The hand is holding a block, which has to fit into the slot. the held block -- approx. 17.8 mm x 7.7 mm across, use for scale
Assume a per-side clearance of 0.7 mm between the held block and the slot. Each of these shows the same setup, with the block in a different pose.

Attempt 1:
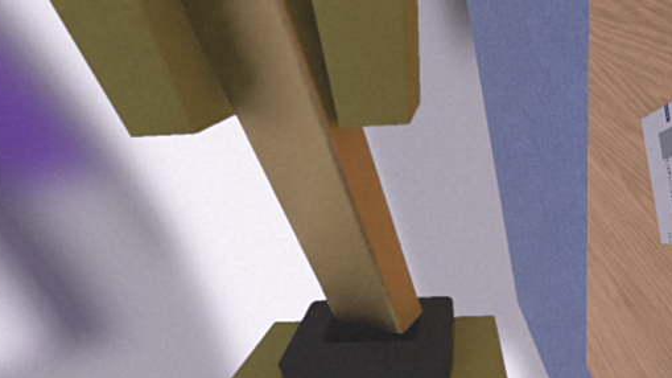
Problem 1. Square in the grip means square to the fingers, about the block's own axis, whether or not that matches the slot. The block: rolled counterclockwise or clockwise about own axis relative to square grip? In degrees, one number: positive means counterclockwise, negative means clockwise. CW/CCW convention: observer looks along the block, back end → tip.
-27

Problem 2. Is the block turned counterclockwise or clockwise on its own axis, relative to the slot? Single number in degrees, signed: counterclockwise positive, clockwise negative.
-27

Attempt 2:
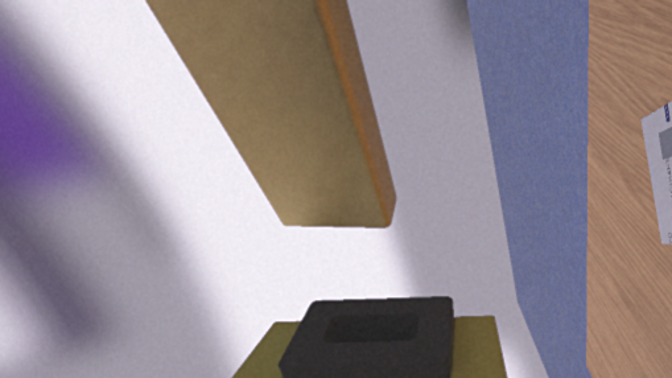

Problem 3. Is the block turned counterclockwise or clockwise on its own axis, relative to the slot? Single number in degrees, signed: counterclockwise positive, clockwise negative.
-4

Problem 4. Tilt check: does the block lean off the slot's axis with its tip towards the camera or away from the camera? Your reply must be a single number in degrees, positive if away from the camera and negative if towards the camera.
21

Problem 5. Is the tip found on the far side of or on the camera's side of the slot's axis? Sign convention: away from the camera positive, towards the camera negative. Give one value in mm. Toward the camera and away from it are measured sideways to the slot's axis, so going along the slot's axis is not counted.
-2

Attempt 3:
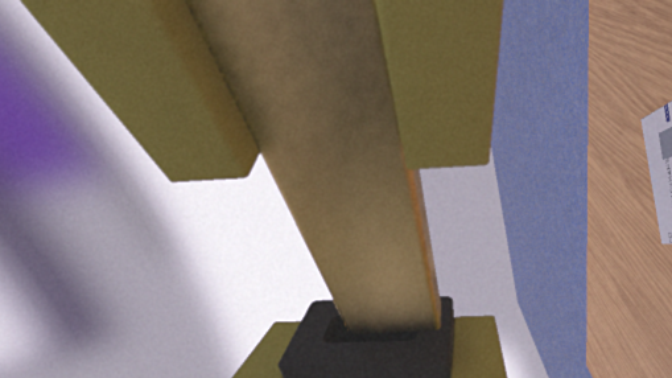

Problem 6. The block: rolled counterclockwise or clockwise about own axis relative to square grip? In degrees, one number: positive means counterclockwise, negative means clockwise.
0

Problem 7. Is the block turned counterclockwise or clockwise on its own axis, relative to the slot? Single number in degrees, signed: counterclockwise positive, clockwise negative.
1

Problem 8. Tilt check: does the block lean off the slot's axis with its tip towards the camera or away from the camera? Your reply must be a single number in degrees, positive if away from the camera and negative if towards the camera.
15

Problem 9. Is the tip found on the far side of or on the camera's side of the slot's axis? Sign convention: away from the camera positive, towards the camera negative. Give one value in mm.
-3

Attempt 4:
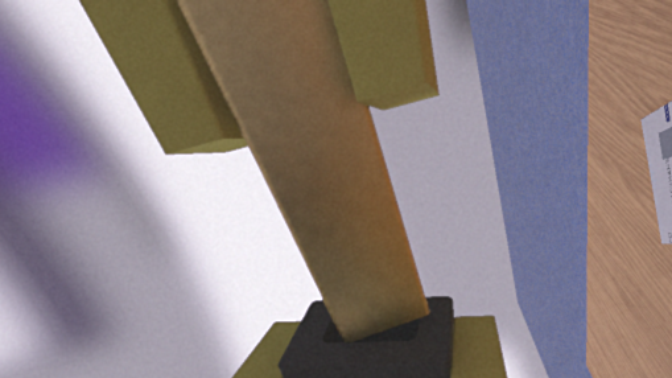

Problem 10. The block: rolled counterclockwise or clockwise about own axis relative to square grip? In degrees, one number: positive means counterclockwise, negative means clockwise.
19

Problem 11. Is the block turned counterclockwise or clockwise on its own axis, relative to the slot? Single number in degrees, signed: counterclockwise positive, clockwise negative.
20

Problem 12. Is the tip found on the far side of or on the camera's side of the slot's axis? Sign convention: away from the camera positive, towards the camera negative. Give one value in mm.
-1

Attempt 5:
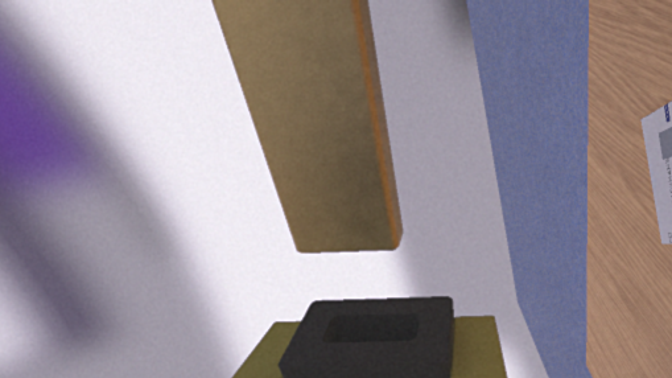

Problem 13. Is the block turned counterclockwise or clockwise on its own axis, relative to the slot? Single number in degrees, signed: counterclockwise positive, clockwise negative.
0

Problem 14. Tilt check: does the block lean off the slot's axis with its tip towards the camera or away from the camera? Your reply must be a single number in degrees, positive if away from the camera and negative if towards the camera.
0

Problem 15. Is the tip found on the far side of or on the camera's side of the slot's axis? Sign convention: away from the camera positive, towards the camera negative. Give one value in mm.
0

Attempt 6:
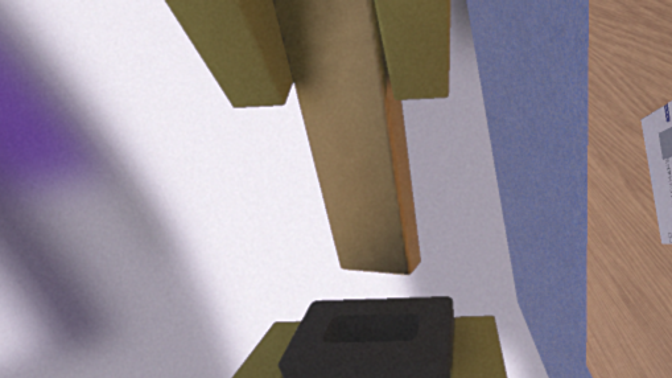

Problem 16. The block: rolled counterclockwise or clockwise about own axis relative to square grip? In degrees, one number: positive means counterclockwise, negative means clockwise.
-14

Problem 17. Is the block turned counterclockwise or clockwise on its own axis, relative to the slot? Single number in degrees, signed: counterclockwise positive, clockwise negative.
-14

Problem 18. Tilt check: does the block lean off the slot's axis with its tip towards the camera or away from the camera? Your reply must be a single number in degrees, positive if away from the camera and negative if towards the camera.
-3

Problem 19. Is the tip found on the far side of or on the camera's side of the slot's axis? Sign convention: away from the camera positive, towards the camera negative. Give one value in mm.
16

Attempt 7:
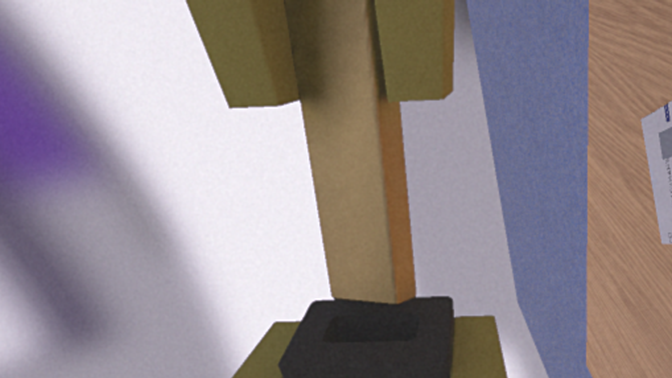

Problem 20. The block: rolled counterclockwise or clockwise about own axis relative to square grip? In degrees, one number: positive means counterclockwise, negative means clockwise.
-21

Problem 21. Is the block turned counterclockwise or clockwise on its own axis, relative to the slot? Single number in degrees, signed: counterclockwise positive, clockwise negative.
-24

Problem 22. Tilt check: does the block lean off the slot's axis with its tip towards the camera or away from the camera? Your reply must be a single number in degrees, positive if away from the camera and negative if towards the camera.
-18

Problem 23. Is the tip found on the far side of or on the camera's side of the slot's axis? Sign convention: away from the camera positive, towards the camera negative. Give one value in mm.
6
